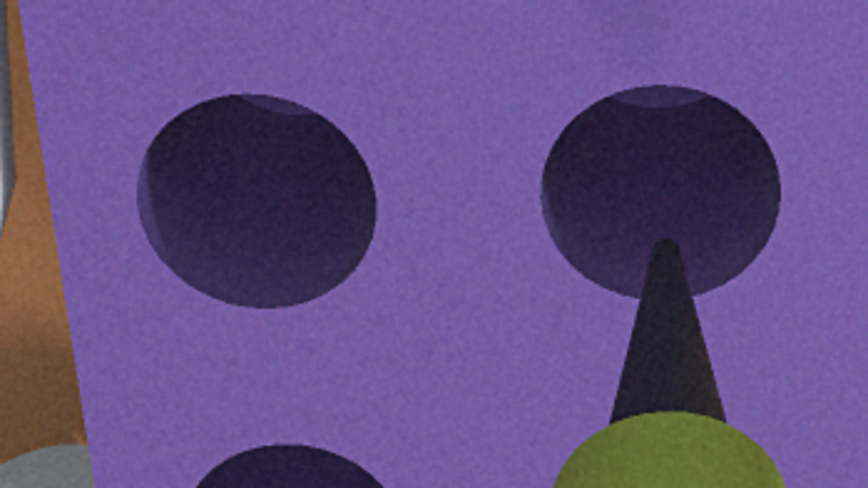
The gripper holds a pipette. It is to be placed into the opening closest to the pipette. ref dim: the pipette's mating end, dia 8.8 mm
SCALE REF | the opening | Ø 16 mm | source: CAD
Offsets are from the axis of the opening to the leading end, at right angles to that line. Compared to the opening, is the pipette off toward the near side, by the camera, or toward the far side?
Toward the near side, 1.2 mm.
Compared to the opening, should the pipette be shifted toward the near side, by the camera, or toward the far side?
Toward the far side, 1.2 mm.
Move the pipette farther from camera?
Yes
